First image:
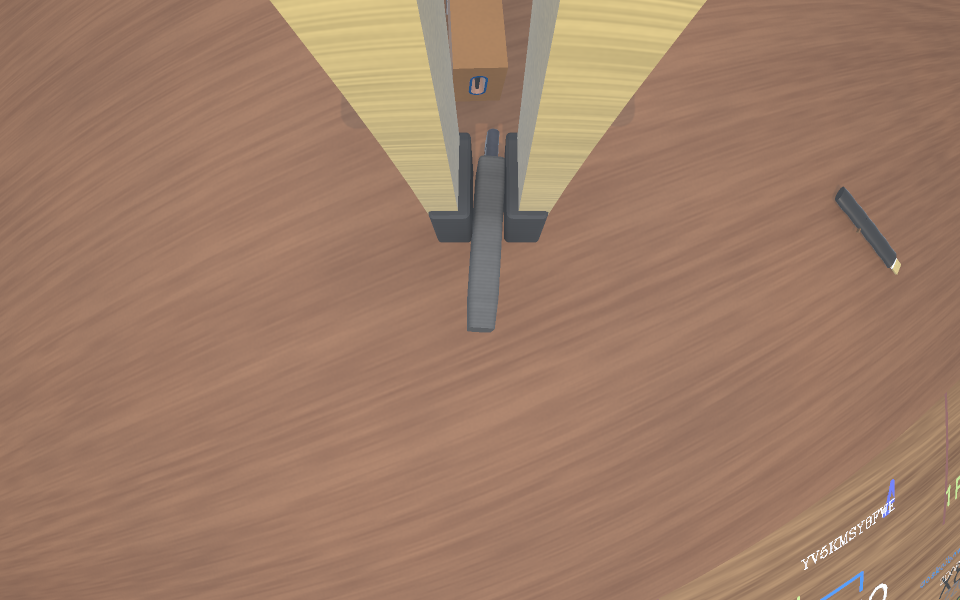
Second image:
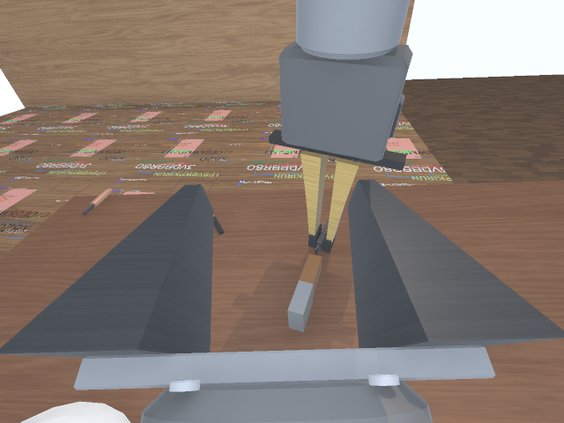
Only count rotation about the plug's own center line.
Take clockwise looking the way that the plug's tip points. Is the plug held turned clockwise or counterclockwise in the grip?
Clockwise

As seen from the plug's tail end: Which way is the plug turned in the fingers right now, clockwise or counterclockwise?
Clockwise

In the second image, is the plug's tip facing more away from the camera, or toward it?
Toward
